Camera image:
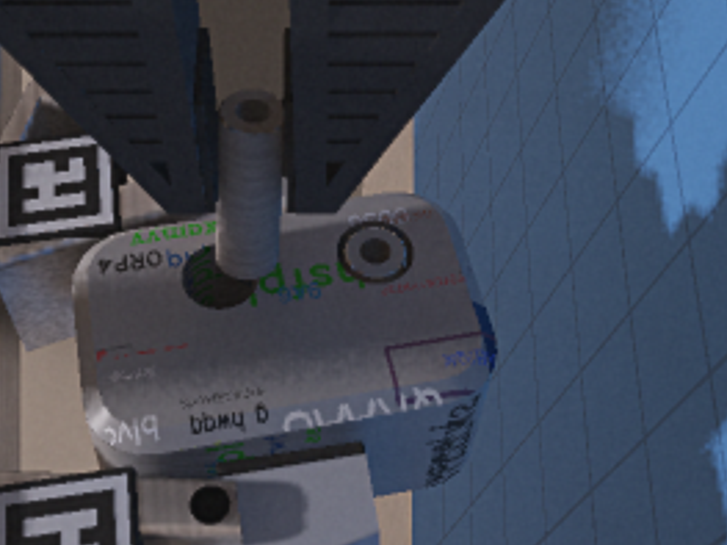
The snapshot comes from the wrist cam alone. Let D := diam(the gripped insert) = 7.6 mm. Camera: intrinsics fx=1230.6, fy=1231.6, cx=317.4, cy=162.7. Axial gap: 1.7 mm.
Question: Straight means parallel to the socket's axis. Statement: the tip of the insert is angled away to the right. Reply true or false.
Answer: false

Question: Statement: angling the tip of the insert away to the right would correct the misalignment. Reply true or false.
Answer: true

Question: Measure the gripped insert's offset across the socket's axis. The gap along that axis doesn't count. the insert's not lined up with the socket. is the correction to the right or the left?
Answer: to the left

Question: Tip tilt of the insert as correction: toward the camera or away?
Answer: As correction, the tip should be tilted 7° away from the camera.

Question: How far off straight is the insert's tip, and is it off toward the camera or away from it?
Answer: 7°, toward the camera

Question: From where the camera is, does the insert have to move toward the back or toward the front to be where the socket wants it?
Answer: front

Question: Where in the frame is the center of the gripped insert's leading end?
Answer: [247, 255]

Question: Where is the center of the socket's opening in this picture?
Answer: [220, 275]

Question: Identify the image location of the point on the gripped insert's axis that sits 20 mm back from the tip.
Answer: [252, 136]

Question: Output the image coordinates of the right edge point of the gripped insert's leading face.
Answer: [278, 255]

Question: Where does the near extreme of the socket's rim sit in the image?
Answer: [221, 309]

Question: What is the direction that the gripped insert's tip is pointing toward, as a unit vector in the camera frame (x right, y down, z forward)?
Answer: [-0.07, 0.71, 0.70]

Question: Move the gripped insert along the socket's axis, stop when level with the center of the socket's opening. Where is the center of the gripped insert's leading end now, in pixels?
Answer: [247, 263]
